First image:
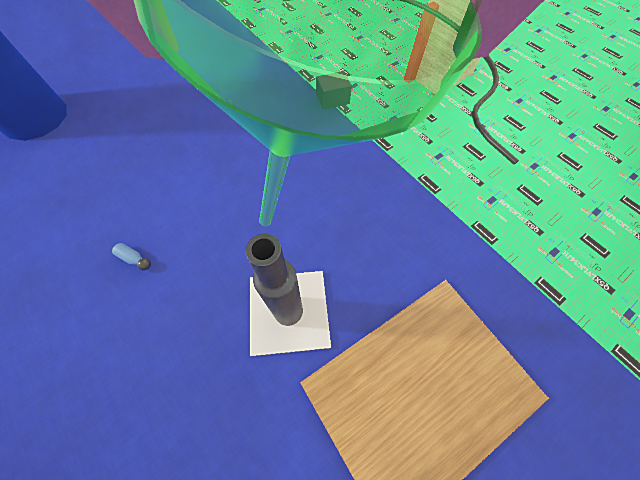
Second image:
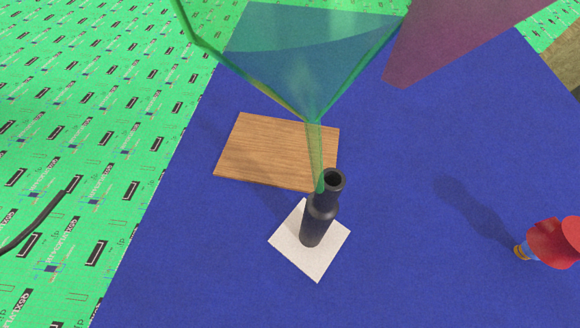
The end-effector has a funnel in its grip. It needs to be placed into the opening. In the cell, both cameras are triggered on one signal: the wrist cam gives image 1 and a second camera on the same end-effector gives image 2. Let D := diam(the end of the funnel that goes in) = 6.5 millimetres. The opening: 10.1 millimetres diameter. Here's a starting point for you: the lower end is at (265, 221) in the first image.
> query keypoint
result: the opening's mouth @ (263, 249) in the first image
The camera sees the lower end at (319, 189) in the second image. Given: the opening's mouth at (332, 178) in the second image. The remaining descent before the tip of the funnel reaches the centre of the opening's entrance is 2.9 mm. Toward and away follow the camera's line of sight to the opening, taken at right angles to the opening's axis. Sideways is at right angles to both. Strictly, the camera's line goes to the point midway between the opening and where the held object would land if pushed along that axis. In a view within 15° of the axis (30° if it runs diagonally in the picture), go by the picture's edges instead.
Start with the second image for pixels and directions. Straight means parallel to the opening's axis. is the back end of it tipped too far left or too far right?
left
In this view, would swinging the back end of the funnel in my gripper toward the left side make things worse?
Yes
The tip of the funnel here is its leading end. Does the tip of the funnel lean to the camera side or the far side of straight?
It leans to the camera side, by 6°.
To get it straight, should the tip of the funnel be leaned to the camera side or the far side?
Lean it 6° to the far side.
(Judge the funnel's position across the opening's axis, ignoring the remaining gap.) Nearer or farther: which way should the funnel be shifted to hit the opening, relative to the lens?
Farther
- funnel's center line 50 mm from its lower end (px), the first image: (283, 139)
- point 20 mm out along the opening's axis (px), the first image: (254, 227)
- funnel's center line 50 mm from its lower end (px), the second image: (310, 109)
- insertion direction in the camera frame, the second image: [-0.04, 0.52, 0.85]
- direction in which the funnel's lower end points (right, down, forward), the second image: [0.14, 0.66, 0.74]
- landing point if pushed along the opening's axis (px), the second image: (318, 191)
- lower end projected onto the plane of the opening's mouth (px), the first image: (266, 224)
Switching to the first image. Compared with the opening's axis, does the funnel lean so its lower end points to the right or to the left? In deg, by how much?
left, 14°
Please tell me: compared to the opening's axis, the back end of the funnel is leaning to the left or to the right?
right
